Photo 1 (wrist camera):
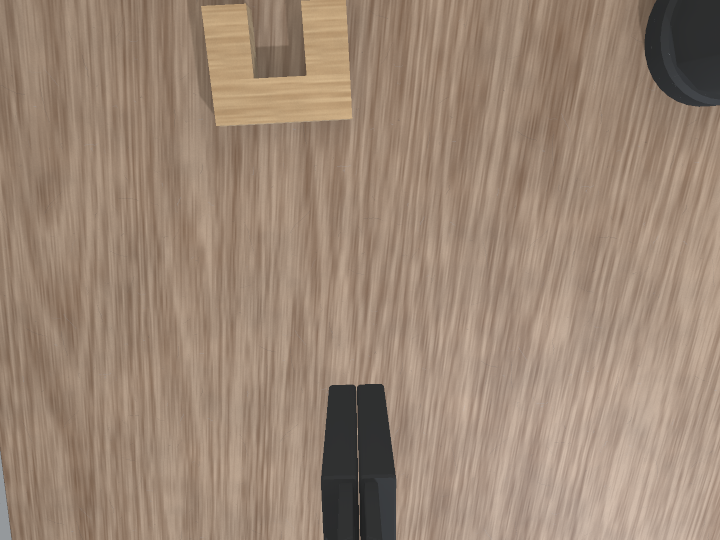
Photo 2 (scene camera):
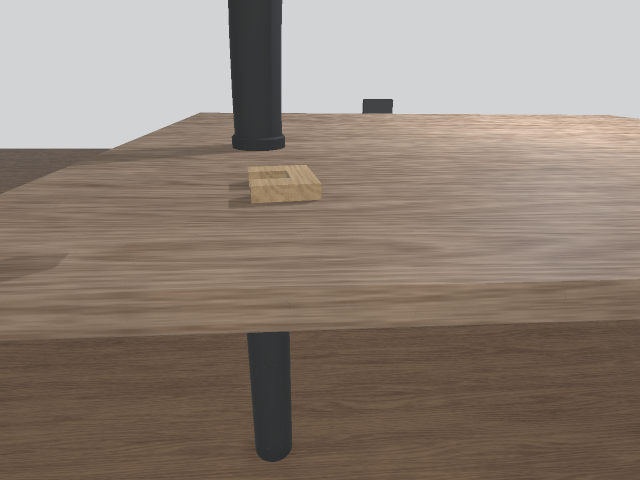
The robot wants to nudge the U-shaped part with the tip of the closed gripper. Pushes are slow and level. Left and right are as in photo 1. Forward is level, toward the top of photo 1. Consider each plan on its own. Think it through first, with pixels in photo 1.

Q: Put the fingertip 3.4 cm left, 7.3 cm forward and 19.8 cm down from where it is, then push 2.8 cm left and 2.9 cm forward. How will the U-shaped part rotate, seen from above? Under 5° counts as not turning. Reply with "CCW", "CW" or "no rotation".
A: Center of mass: (281, 72)
Path: (301, 150) to (257, 104)
Looking along the push, its line passes 2.5 cm left of the center of mass.
Pushing on the left turns it clockwise.
Answer: CW

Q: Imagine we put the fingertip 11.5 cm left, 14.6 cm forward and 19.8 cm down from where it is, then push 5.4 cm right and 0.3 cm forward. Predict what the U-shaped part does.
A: Center of mass: (281, 72)
Path: (165, 29) to (253, 24)
Looking along the push, its line passes 2.8 cm left of the center of mass.
Pushing on the left turns it clockwise.
Answer: It slides, and turns clockwise by about 20° (seen from above).

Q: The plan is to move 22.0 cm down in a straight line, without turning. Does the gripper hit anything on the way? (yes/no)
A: Path of the gripper's tip: (357, 417) to (353, 251)
Height above the table: 20.7 cm to -1.3 cm
After 20.8 cm, a finger hits the table at (354, 241).
Answer: yes

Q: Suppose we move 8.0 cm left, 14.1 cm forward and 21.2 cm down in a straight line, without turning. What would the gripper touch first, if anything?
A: Path of the gripper's tip: (357, 417) to (229, 42)
Height above the table: 20.7 cm to -0.5 cm
After 24.0 cm, a finger hits the U-shaped part at (237, 79).
Answer: The U-shaped part
